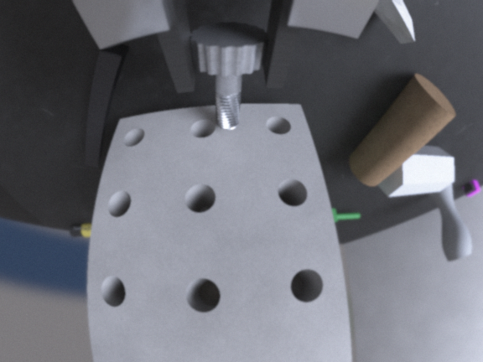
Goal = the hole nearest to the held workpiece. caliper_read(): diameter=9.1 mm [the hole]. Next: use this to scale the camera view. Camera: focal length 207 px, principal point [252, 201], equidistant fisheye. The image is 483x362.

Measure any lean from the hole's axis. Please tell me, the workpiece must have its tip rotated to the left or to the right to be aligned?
To the right.
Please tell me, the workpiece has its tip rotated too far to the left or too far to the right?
Too far to the left.
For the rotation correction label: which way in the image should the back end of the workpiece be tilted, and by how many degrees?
Left, 2°
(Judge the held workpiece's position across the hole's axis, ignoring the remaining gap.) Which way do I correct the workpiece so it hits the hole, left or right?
left
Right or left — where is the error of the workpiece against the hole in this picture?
Right
